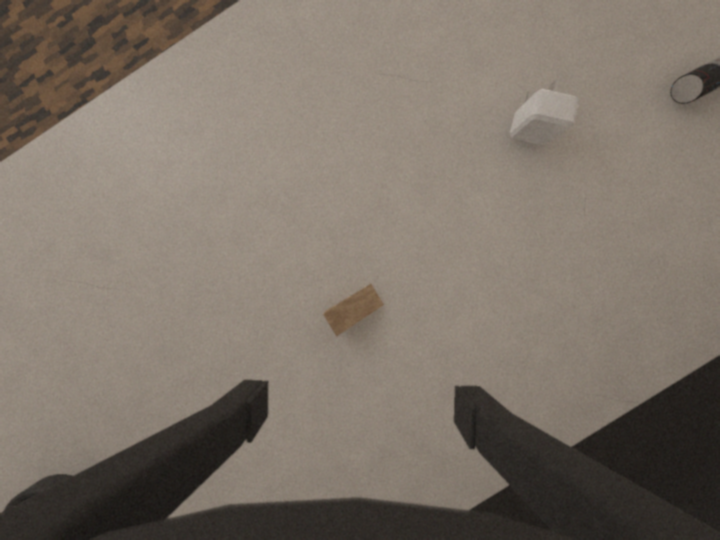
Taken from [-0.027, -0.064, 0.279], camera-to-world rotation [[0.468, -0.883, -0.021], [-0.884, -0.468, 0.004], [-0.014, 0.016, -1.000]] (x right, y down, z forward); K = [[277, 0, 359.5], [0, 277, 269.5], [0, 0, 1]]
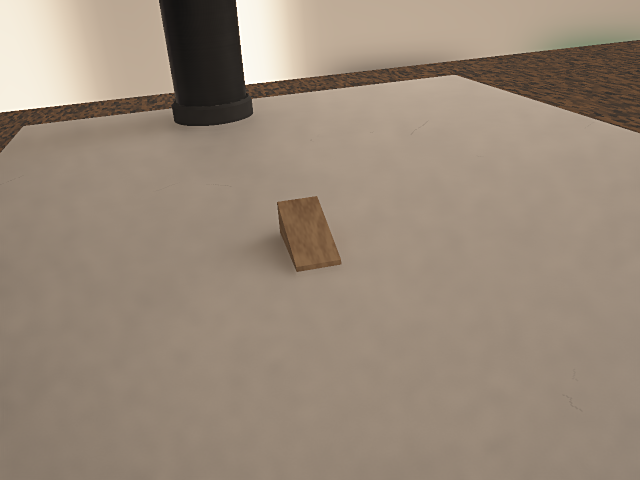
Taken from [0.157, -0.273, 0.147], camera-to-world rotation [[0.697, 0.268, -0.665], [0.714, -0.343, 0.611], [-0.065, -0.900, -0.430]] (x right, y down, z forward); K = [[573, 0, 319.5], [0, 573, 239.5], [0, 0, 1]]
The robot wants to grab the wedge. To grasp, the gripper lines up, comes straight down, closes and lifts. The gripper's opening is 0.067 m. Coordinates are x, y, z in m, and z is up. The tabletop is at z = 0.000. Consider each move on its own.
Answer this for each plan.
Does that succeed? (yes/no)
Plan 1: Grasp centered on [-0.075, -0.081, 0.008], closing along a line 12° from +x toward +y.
no
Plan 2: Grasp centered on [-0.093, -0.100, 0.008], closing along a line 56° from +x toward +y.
no
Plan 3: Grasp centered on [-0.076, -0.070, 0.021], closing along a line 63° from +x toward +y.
no
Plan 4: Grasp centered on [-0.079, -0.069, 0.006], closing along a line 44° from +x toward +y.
yes
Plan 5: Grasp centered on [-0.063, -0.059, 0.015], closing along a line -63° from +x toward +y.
no
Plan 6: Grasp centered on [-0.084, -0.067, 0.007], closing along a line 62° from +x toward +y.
yes
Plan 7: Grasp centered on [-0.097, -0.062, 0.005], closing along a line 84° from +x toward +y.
no
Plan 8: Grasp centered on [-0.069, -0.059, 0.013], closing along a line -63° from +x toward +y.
no
